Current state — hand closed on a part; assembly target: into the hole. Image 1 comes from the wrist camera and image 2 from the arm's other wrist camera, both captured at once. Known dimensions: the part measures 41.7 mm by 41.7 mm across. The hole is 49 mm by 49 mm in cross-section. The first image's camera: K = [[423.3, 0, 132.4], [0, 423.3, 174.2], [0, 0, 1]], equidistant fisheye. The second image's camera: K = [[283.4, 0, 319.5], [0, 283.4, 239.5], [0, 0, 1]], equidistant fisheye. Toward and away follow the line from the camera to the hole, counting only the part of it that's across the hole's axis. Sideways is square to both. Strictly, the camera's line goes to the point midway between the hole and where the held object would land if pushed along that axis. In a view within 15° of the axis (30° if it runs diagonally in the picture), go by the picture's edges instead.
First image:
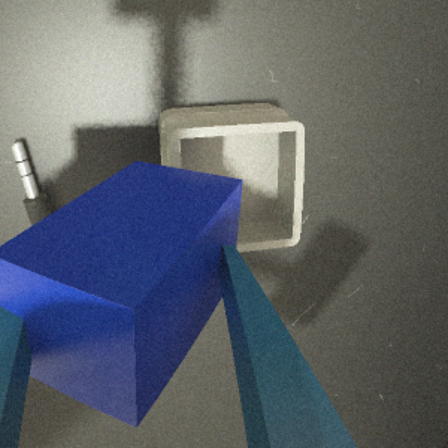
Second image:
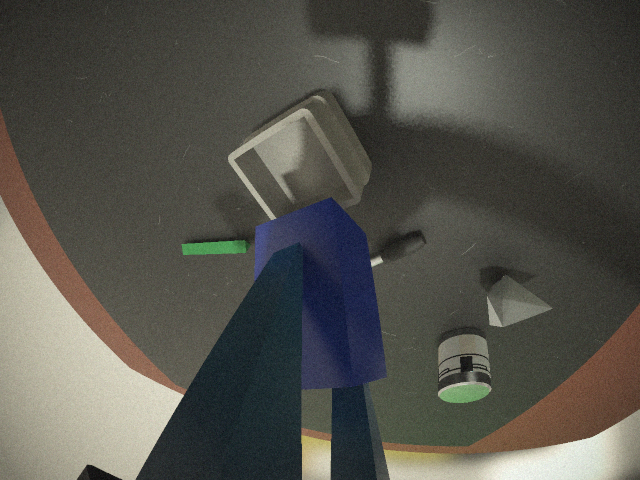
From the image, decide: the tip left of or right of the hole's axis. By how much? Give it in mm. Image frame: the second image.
right, 23.7 mm
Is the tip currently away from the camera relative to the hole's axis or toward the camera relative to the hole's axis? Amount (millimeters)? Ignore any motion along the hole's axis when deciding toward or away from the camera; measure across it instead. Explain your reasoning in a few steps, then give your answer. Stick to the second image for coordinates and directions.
The second image: tip at (313, 230), hole at (291, 177)
The first image: tip at (185, 221), hole at (240, 191)
Let g be the gap along the axis, d the offset away from the second image's camera, and s the offset to the right in the second image
s ≈ 23.7 mm
In the second image it looks 15.0 mm out along the axis: 0.54 g + 0.83 d - 0.12 s = 15.0
In the first image it looks -3.4 mm out along the axis: 0.41 g - 0.91 d - 0.03 s = -3.4
Solving: g = 16.8 mm, d = 10.5 mm
Final answer: away, 10.5 mm
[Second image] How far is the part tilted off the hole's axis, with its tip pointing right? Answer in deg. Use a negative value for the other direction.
-27
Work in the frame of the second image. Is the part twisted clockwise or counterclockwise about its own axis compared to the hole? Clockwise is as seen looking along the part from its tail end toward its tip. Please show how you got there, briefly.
Across its tip, its midline runs from (280, 241) to (350, 217)
Matched to the hole, that would run from (282, 242) to (349, 216)
So it's rolled about 5° clockwise
Final answer: clockwise
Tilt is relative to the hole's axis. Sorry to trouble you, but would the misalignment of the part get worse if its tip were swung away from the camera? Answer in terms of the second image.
No
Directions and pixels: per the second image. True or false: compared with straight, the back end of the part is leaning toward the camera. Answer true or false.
false
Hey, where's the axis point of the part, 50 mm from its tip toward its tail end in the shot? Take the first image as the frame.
(115, 293)
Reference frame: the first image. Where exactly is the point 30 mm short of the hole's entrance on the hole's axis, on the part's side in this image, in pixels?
(260, 219)
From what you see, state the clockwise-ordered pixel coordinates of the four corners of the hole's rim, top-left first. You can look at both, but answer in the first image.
(180, 138), (296, 130), (292, 238), (185, 249)
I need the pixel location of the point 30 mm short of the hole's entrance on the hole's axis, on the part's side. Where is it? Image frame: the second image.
(269, 206)
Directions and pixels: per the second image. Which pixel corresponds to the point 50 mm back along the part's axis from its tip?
(321, 328)
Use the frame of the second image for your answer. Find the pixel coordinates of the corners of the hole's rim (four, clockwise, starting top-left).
(233, 159), (304, 116), (353, 197), (282, 226)
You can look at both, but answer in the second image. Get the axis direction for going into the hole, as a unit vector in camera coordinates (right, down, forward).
[0.24, -0.62, 0.75]
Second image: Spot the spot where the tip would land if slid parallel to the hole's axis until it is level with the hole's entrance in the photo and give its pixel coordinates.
(321, 212)
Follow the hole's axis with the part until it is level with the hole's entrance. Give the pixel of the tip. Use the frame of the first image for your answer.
(180, 205)
